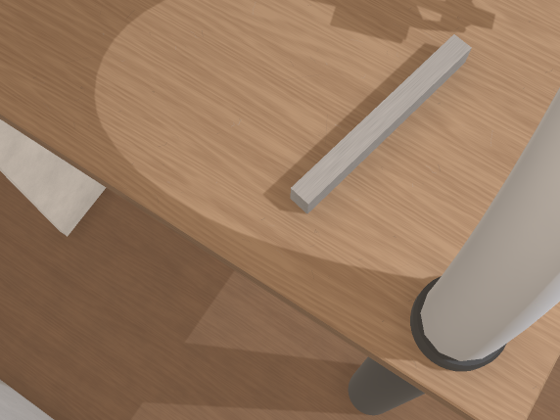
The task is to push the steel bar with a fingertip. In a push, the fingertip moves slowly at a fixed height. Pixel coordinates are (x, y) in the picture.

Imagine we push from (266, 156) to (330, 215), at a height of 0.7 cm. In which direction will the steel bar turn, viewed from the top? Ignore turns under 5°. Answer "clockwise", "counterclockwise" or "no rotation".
counterclockwise
